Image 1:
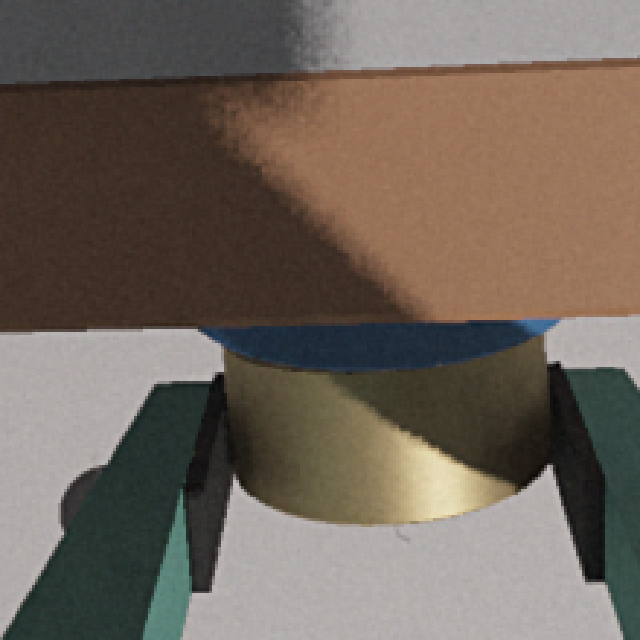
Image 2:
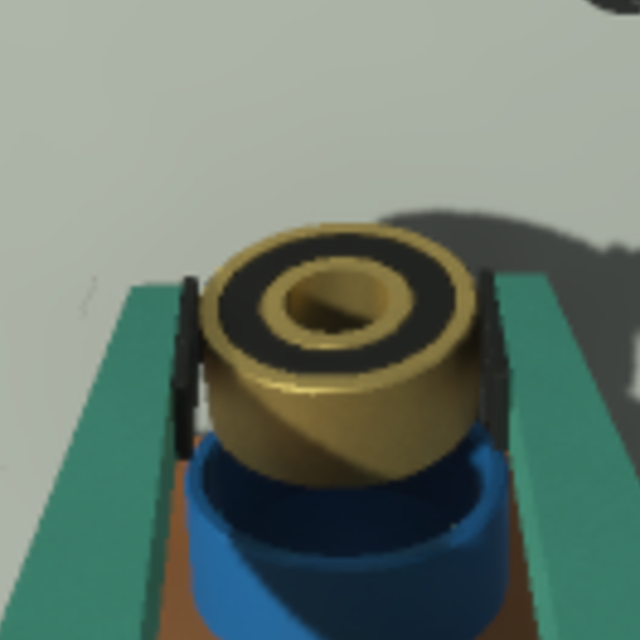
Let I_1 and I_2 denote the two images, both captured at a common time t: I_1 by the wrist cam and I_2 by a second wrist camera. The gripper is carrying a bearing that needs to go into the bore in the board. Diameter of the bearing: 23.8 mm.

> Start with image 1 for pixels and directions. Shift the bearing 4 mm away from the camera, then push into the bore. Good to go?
No. That move goes the wrong way. Tilt the bearing's rear end 2.1 deg left and 7.4 deg away from the camera, pivoting on its leading end. Move the bearing 4 mm towards the camera. Then guide it straight in.
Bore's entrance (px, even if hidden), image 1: (378, 285)
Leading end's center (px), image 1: (381, 321)
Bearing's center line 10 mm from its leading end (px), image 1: (392, 451)
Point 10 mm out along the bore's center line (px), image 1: (384, 416)
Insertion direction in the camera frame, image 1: [-0.06, -0.98, -0.21]
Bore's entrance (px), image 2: (346, 468)
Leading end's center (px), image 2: (344, 395)
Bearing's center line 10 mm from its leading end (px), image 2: (337, 304)
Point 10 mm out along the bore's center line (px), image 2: (343, 369)
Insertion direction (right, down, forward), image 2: [0.03, 0.89, 0.45]
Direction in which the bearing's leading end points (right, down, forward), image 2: [0.06, 0.83, 0.56]
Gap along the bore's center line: 5 mm
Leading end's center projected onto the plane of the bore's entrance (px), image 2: (345, 440)
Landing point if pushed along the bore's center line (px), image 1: (378, 262)
